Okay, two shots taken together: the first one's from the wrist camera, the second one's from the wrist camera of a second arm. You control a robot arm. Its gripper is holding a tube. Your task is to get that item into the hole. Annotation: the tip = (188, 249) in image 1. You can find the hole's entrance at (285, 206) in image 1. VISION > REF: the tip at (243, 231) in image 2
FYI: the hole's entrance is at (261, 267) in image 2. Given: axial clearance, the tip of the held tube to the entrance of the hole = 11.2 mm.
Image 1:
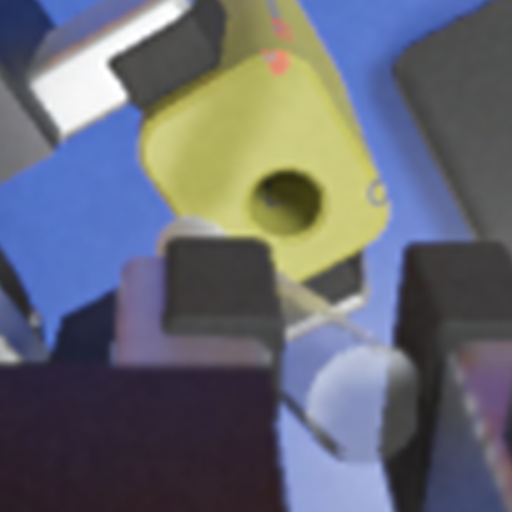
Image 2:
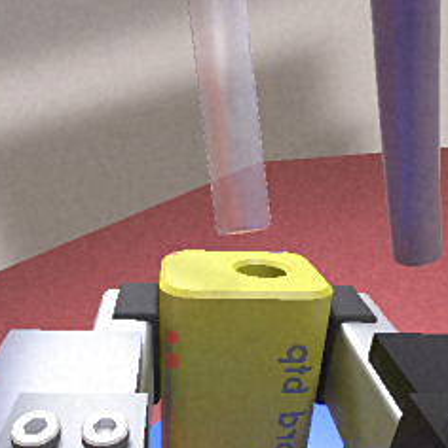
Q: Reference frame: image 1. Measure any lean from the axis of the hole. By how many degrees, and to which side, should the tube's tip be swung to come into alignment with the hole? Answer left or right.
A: 12 degrees, right
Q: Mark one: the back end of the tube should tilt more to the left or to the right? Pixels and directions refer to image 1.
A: left
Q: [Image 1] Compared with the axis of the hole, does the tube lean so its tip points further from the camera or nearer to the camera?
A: Further
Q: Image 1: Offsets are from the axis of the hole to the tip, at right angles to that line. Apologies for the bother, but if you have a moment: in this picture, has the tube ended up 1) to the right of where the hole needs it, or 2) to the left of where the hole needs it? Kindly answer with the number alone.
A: 2
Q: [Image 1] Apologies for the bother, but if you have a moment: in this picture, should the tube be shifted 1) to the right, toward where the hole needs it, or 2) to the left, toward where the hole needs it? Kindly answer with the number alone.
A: 1
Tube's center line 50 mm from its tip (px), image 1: (281, 330)
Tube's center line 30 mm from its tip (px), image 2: (223, 59)
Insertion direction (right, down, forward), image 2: [-0.03, 0.92, 0.40]
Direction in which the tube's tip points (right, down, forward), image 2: [0.13, 0.99, 0.10]
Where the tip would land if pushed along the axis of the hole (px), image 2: (239, 289)
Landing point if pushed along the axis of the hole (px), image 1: (187, 216)
